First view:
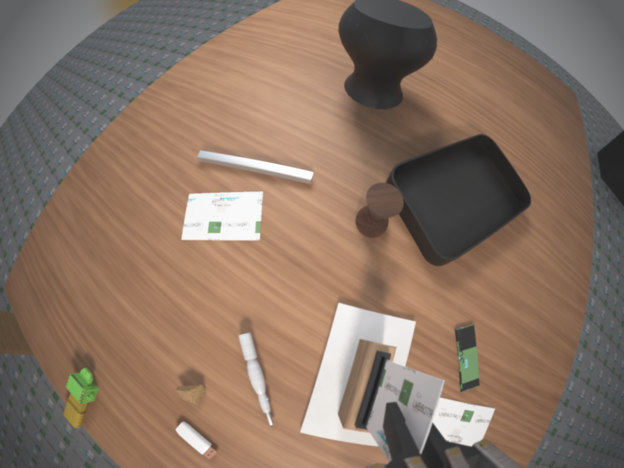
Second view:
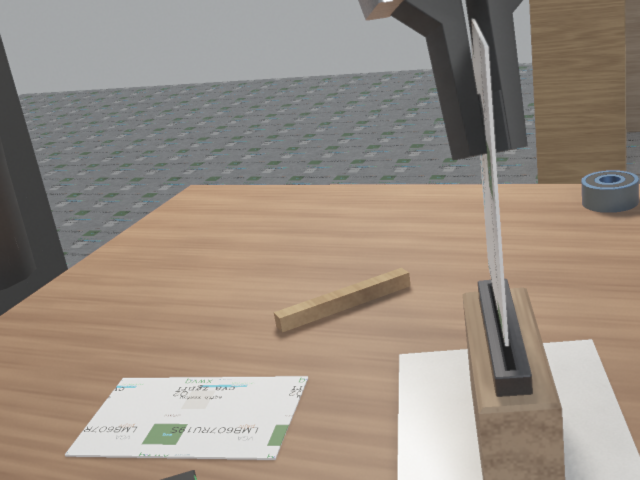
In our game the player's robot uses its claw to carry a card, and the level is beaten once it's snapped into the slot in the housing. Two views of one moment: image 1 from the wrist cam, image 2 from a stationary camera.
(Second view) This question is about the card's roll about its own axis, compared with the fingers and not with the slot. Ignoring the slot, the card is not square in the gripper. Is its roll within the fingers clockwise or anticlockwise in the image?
Clockwise
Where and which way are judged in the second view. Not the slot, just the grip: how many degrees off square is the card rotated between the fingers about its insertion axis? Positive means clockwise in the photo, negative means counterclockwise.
16°
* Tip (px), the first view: [377, 394]
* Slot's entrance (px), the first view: [374, 391]
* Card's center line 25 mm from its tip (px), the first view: [387, 403]
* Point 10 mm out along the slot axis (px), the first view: [377, 395]
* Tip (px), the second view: [497, 302]
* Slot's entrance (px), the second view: [501, 322]
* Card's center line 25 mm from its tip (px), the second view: [492, 230]
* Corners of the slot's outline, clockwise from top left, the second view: [489, 284], [497, 283], [516, 368], [507, 369]
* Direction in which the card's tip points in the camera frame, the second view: [0.14, 0.91, 0.38]
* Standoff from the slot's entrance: 7.1 mm
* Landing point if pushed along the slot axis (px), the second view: [499, 322]
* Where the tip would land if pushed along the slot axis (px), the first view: [375, 392]
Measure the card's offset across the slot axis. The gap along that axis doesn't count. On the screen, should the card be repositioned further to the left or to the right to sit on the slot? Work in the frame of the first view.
It should be repositioned further to the left.
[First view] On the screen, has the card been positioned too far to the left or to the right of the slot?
It has been positioned too far to the right.
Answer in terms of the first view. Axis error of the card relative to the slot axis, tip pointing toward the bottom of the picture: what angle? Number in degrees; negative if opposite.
0
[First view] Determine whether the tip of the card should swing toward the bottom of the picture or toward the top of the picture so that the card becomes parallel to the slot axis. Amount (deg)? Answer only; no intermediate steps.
0 degrees
